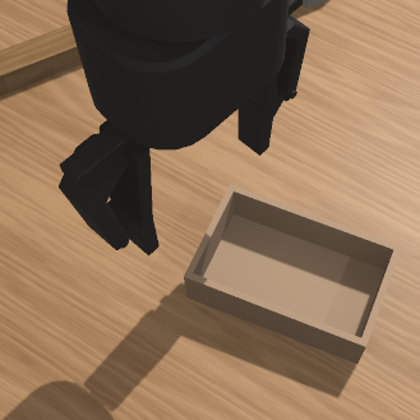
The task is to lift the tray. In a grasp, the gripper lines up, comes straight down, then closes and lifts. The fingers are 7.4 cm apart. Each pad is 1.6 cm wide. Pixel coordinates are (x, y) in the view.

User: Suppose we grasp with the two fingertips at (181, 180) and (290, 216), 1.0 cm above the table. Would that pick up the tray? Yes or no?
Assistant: No
